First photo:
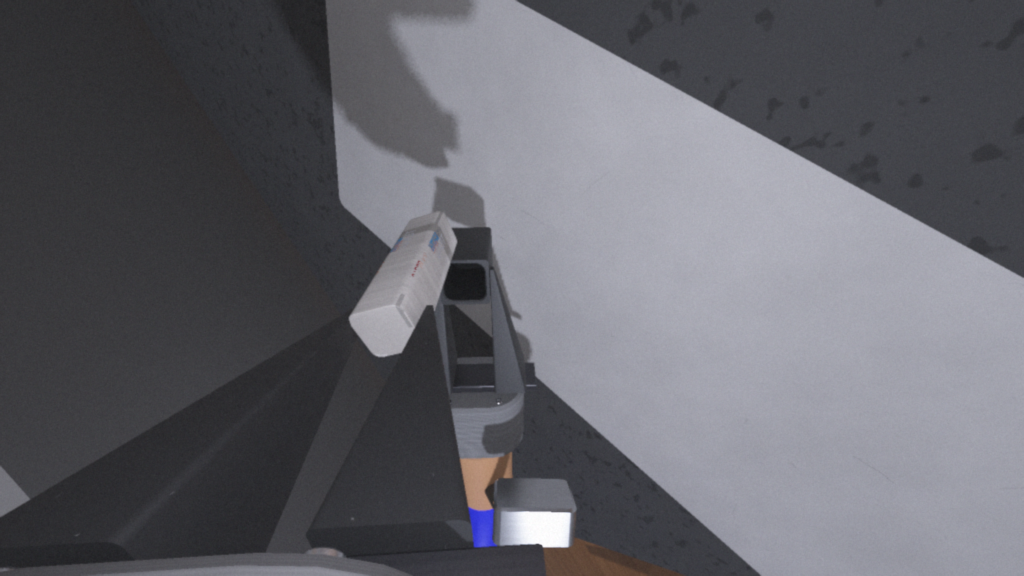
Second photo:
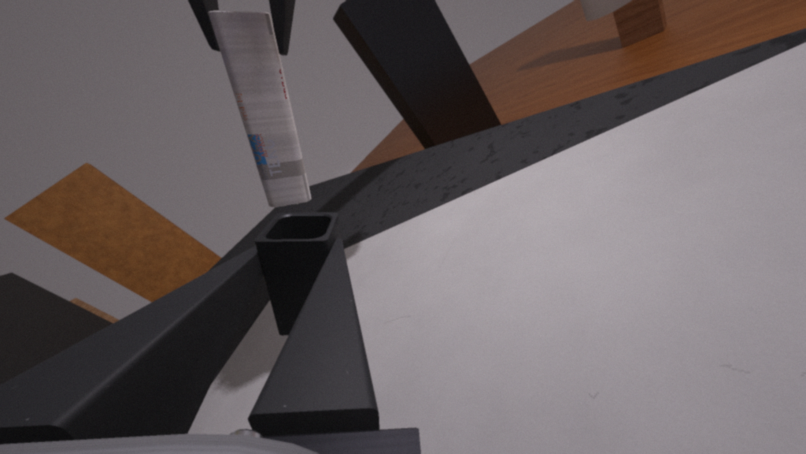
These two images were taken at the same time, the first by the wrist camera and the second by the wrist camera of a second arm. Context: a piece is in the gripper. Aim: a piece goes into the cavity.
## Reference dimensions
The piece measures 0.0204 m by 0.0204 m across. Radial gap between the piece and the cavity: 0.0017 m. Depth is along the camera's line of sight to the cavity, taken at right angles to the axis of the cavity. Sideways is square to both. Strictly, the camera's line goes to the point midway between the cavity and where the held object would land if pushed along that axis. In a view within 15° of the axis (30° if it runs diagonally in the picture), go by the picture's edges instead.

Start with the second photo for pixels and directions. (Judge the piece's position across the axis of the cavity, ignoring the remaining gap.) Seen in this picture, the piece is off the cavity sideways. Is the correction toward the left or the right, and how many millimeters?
Toward the right, 2.2 mm
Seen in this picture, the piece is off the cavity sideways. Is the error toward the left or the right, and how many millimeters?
Toward the left, 2.2 mm
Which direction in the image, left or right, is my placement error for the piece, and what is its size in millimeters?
Left, 2.2 mm
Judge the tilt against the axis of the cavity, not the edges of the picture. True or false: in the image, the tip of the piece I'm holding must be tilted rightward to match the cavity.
False
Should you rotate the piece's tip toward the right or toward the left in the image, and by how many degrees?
Toward the left, 4°
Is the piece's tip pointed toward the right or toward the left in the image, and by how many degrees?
Toward the right, 4°
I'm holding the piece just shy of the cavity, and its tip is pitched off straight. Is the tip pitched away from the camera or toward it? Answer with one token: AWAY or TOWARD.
AWAY
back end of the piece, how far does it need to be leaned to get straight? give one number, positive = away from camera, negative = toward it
+4°
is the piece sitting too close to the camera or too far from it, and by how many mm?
too far from the camera, 33.6 mm
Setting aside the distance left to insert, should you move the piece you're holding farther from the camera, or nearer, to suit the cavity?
Nearer
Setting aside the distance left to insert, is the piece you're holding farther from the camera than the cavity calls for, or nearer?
Farther
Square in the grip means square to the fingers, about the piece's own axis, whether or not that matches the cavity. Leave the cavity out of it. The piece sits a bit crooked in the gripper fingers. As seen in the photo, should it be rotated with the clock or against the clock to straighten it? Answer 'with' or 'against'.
with
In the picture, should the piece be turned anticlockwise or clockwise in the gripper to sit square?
clockwise
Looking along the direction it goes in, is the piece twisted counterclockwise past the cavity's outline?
Yes.
